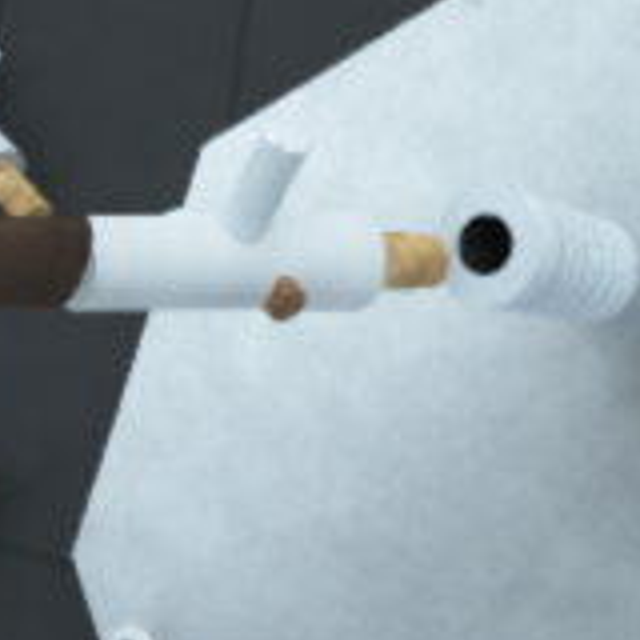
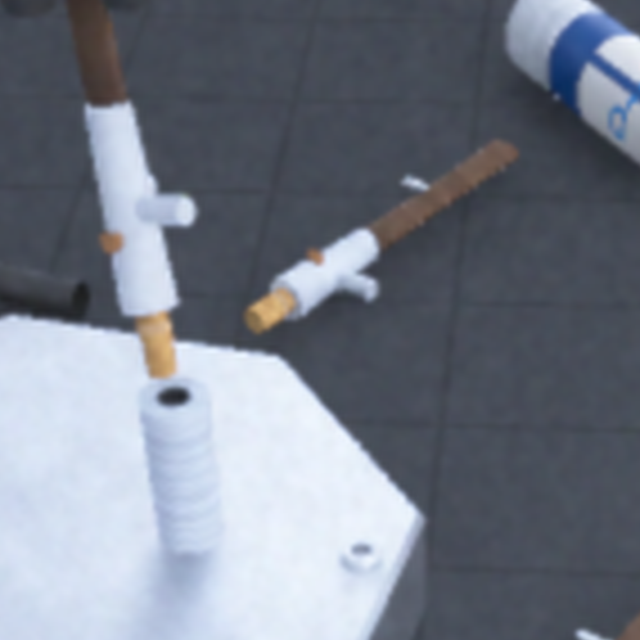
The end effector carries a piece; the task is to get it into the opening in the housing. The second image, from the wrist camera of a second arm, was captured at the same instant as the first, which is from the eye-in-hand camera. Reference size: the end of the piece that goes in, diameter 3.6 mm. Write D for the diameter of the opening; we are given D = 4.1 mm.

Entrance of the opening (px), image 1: (485,244)
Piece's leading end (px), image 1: (431,261)
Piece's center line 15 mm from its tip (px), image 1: (250,262)
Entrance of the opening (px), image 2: (173,396)
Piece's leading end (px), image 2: (163,373)
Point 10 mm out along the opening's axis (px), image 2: (162,310)
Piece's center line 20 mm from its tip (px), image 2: (122,177)
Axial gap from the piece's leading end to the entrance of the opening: 0.6 mm
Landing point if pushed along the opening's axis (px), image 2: (164,378)
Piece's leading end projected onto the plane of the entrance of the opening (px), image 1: (435,261)
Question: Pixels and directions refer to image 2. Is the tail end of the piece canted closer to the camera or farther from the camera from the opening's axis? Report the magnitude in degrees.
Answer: 15° farther
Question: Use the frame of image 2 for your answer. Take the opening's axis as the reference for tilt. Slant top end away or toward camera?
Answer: toward
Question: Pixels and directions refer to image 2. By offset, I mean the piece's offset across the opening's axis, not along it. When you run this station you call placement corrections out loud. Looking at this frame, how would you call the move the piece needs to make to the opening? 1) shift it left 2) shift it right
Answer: 2
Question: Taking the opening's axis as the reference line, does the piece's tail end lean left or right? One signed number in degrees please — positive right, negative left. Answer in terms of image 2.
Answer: -4
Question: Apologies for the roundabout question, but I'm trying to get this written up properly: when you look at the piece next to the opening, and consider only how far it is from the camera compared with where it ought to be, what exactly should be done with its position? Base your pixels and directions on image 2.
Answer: Move it closer to the camera
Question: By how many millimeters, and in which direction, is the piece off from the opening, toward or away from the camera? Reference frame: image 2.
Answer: 3.7 mm away from the camera
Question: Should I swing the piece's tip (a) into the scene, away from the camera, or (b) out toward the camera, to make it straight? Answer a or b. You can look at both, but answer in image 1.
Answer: a
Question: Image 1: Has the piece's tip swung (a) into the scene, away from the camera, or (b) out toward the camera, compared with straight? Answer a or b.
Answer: b
